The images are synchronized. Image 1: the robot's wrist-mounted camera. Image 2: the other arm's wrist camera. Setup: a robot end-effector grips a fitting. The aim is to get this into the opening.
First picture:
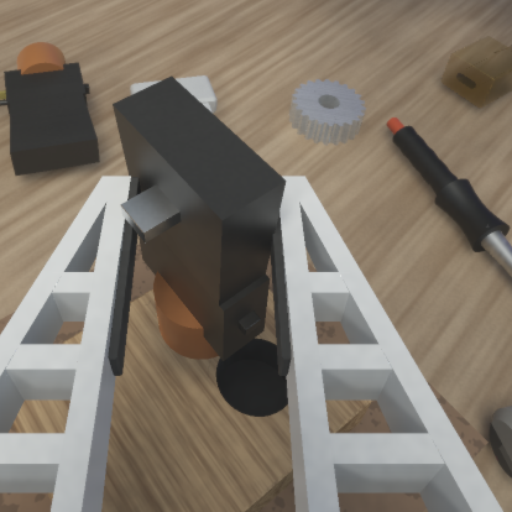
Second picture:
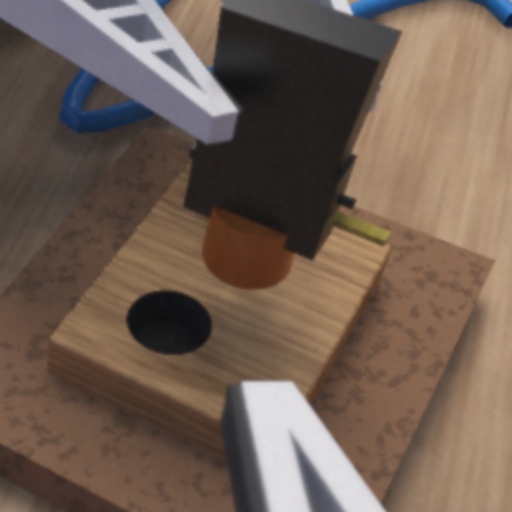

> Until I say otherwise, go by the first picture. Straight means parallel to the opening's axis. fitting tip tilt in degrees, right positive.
3.2

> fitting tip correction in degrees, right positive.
-3.2

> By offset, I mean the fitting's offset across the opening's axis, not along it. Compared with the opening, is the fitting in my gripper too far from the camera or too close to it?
It's too far from the camera.

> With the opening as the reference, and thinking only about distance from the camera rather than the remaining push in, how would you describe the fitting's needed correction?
Closer to the camera

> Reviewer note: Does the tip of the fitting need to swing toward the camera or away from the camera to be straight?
The tip needs to swing 3.0° toward the camera.

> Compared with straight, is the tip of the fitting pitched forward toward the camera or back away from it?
The tip is pitched back away from the camera.

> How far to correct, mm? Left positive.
-12.3 mm

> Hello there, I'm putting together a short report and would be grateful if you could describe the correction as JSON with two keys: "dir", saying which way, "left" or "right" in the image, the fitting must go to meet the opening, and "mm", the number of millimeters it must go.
{"dir": "right", "mm": 12.3}
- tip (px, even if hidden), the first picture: (201, 319)
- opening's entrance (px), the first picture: (256, 375)
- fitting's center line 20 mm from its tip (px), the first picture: (199, 261)
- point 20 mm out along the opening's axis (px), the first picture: (268, 325)
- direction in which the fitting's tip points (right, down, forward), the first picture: [0.00, 0.69, 0.72]
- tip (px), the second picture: (245, 260)
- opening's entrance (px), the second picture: (169, 321)
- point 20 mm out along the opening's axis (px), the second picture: (181, 249)
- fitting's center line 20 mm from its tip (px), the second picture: (269, 173)
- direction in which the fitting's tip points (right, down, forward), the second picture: [-0.04, 0.70, 0.72]
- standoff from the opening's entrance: 15.9 mm
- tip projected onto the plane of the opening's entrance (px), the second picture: (232, 317)
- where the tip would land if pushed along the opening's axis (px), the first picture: (198, 359)
